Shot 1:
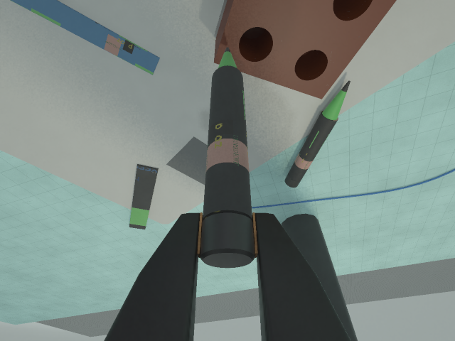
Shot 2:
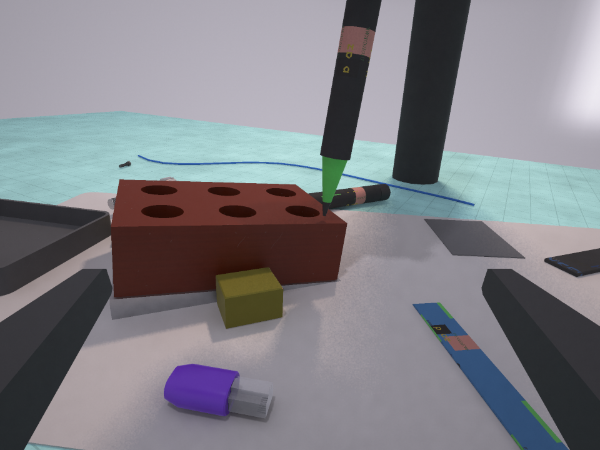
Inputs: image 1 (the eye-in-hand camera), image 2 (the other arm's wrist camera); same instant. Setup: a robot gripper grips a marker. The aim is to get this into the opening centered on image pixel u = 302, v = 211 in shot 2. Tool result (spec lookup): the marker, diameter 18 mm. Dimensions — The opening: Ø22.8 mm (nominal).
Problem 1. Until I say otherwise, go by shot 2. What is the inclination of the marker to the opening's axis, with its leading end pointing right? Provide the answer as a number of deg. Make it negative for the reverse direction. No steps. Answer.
-2
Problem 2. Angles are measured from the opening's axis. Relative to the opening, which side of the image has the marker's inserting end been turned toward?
Left
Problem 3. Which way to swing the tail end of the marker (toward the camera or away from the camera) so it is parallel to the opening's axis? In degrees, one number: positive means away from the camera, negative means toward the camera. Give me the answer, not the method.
-2
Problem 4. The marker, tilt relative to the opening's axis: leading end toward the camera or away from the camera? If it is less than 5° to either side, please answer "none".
none
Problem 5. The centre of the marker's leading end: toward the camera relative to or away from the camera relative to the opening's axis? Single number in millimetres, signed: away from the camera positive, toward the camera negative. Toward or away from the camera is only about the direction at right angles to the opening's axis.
-12.9
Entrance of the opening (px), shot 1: (255, 45)
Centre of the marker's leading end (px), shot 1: (227, 48)
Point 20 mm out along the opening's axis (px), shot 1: (258, 60)
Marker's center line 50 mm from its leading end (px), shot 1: (227, 94)
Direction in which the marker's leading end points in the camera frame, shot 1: [0.00, -0.80, 0.60]
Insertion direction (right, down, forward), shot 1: [0.00, -0.77, 0.63]
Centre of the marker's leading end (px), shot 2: (324, 215)
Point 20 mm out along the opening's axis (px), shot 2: (306, 181)
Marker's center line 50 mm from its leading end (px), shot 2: (339, 133)
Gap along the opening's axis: 3.2 mm
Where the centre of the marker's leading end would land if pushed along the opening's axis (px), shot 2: (323, 220)
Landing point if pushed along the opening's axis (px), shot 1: (227, 46)
